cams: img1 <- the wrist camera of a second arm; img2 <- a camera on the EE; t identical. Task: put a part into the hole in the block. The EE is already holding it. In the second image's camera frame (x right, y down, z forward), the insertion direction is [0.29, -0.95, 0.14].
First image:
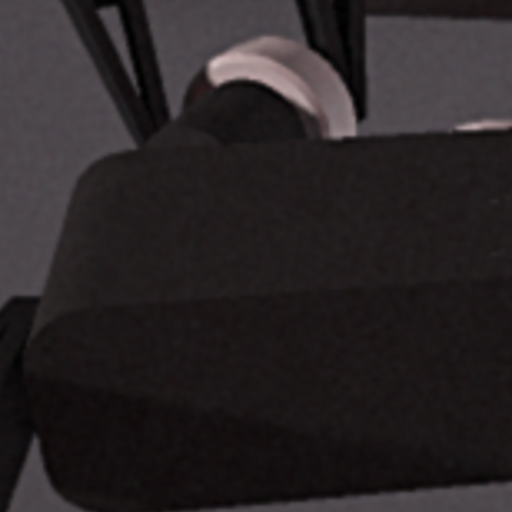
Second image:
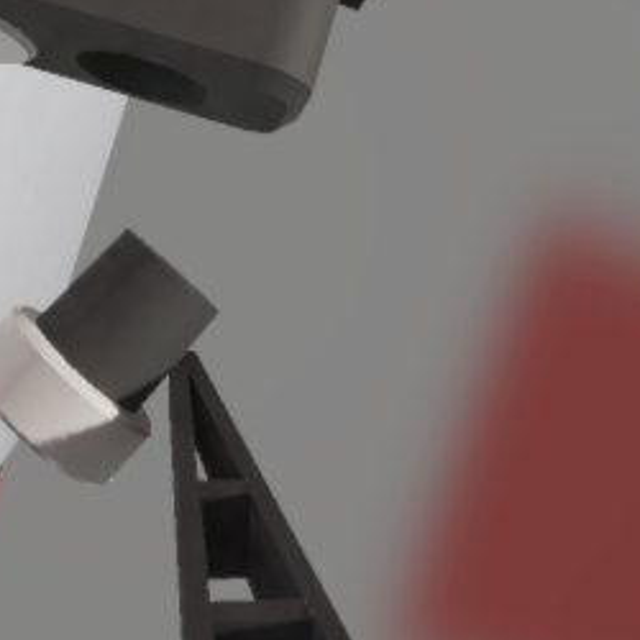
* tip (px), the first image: (191, 182)
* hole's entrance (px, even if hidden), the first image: (264, 226)
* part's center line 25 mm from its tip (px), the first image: (274, 119)
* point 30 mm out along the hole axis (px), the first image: (269, 111)
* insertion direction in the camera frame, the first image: [0.13, 0.47, -0.87]
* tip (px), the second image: (173, 269)
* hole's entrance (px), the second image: (143, 79)
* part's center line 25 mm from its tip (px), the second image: (50, 404)
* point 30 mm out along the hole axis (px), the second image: (76, 294)
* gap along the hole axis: 22.8 mm
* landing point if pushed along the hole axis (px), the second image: (219, 114)
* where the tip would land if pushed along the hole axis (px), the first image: (178, 278)
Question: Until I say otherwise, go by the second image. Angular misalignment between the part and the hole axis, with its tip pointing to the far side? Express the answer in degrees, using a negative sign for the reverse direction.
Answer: -8
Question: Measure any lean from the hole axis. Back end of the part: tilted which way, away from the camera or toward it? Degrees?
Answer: Away from the camera, 8°
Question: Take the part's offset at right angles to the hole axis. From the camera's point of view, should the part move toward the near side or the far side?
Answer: Toward the near side.
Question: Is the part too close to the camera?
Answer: No.
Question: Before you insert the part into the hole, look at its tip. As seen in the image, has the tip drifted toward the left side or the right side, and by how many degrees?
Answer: The right side, 25 degrees
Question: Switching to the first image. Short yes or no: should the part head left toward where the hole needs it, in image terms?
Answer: No
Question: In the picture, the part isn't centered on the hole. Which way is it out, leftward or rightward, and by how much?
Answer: Leftward, 9.8 mm
